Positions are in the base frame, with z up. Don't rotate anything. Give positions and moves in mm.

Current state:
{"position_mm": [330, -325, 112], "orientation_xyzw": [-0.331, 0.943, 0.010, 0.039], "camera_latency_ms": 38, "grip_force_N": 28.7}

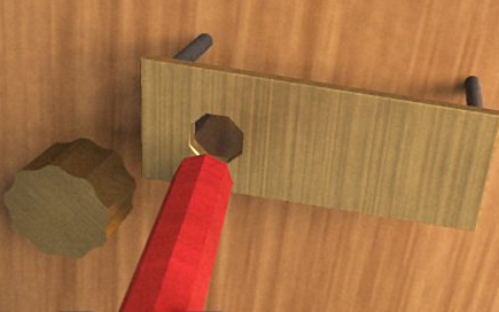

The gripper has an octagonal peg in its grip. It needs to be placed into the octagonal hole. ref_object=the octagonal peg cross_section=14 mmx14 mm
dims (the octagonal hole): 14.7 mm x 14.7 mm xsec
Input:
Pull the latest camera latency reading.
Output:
38 ms
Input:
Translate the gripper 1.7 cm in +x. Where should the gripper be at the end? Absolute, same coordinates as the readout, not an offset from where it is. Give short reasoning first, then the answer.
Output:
Now at [330, -325, 112]
Move by [17, 0, 0]
x: 330 + 17 = 347
y: -325 + 0 = -325
z: 112 + 0 = 112
=> [347, -325, 112]
